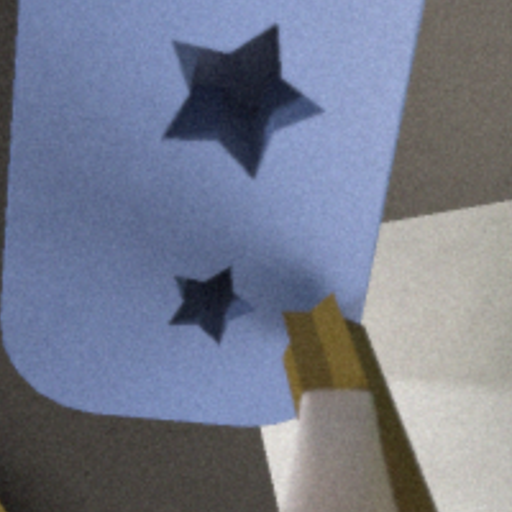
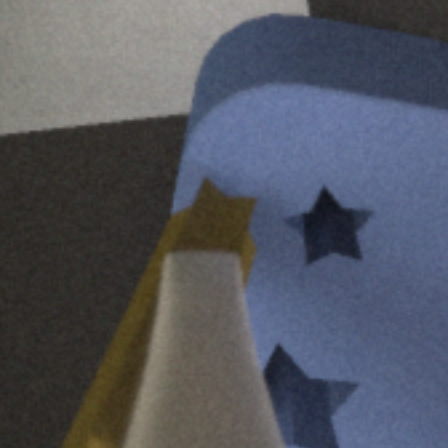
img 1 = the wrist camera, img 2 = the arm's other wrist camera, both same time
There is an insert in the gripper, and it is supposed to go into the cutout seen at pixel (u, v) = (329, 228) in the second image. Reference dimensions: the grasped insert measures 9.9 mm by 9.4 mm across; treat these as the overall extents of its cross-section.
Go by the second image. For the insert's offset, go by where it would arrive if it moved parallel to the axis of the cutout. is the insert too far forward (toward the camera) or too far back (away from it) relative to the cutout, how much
too far forward, 2.6 mm

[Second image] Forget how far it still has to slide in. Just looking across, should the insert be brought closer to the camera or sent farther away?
farther away

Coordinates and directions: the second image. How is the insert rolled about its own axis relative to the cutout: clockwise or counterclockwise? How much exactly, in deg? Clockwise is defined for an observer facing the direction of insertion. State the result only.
counterclockwise, 9 degrees

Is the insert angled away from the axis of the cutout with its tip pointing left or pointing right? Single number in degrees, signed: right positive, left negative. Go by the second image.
+7

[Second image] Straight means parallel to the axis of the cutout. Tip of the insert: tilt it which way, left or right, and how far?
7° to the left

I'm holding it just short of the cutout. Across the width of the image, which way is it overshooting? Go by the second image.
To the left.

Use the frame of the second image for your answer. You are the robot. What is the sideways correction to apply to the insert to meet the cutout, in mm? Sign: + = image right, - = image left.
+12.0 mm

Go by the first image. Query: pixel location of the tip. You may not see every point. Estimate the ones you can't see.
(318, 328)

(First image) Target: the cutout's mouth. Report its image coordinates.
(210, 304)

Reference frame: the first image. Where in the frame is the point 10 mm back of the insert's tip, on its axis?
(336, 385)

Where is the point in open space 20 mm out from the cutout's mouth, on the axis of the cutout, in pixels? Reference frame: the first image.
(199, 418)

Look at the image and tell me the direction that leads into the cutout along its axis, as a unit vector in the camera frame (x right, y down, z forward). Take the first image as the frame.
[-0.07, -0.33, 0.94]

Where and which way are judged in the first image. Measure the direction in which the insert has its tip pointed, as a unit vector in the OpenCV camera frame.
[-0.20, -0.36, 0.91]

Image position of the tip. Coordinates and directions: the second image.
(219, 216)

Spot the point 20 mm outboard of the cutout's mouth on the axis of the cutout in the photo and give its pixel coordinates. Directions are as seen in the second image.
(341, 348)

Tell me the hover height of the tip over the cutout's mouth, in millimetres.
2.1 mm

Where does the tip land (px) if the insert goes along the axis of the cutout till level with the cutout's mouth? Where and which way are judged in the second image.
(220, 206)

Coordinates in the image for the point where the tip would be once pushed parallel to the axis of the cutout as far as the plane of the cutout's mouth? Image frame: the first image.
(317, 317)
